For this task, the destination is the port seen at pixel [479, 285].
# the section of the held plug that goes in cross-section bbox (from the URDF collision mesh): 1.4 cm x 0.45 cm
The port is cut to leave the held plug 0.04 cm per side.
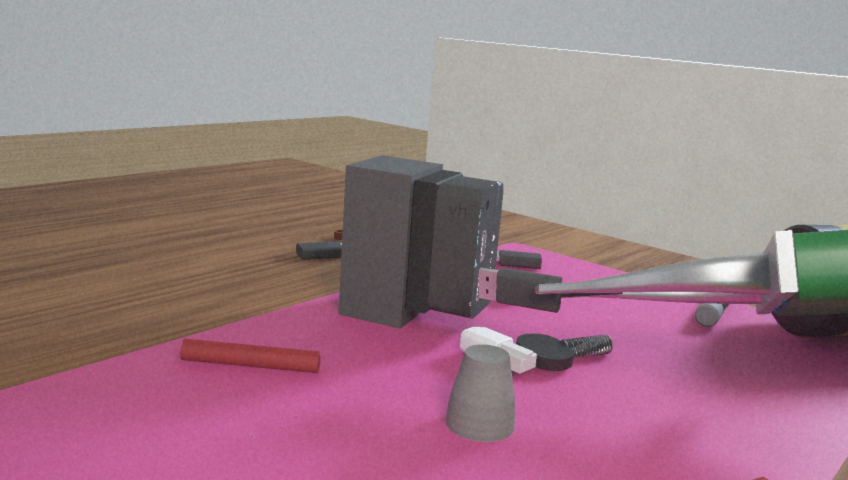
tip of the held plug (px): (480, 281)
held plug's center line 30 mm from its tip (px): (544, 292)
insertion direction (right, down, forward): [-0.92, -0.17, 0.36]
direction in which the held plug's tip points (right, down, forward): [-0.92, -0.14, 0.38]
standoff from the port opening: 12 mm
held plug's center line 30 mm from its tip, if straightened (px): (543, 294)
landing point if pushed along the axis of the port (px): (456, 277)
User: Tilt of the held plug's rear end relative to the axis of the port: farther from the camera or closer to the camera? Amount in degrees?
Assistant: closer, 1.2°
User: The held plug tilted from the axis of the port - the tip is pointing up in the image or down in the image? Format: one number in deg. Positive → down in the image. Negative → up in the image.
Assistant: +2.0
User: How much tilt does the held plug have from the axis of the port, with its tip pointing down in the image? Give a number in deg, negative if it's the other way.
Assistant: +2.0
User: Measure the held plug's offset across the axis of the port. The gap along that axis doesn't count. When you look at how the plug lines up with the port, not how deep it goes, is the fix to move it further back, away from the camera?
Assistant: Yes
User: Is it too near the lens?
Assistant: Yes
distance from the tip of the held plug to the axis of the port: 40 mm
